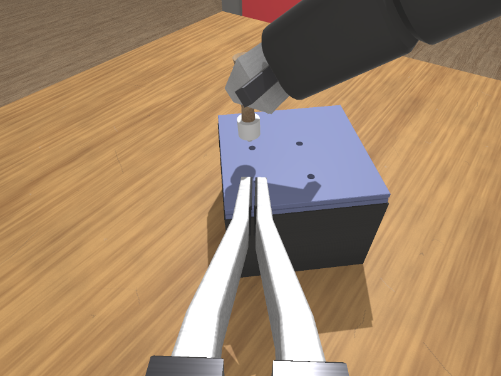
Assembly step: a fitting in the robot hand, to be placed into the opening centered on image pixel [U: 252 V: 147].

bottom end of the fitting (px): [249, 139]
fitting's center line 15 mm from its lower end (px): [248, 122]
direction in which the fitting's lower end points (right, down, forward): [0.05, 0.71, 0.71]
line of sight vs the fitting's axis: 53°
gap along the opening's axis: 19 mm
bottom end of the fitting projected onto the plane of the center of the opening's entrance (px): [250, 159]
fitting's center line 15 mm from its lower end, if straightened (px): [249, 122]
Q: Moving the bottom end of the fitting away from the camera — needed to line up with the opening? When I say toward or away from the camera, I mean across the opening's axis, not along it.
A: yes
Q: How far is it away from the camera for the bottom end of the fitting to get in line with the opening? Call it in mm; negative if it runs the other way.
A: 14
